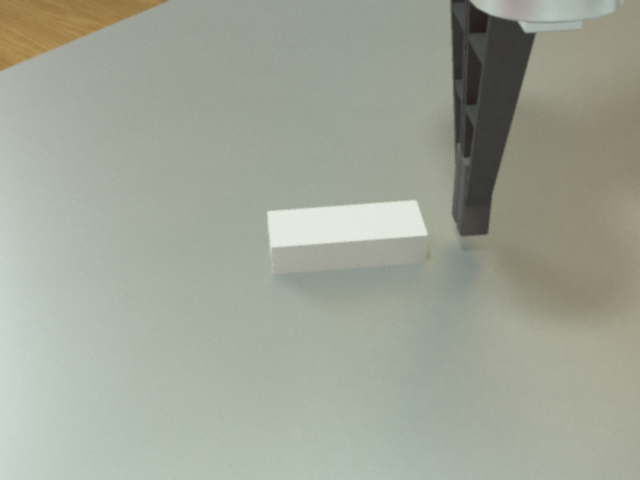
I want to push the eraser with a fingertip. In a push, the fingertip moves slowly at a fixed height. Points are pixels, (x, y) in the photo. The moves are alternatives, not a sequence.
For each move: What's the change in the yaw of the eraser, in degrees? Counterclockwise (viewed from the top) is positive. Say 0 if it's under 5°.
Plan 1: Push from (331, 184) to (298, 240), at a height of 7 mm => 35
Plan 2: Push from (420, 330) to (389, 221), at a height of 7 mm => 42
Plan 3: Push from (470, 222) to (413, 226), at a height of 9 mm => 0
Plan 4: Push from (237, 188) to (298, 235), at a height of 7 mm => 28
